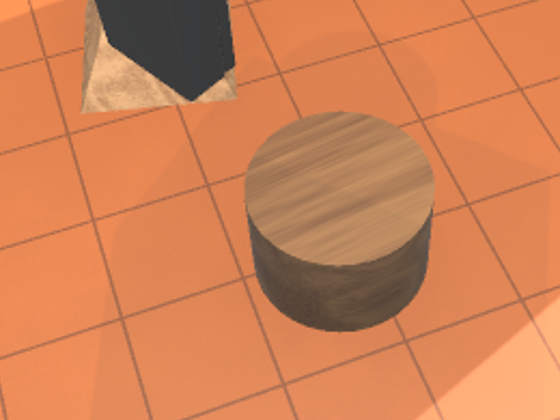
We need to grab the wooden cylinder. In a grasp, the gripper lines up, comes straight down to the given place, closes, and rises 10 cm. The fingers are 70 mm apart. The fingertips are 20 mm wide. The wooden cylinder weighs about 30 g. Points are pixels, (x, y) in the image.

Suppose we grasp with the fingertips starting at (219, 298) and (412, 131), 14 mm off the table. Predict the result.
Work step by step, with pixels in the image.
Way in: clear.
The fingers overlap it by 17 mm from their tips.
Width at the pads: 44 mm
Once gripped, the pads press on it head-on.
Weight: about 30 g
Center of mass: (340, 221), 6 mm horizontally from the middle of where it's gripped
The pads can hold that.
Answer: It's held firmly, and lifts cleanly.
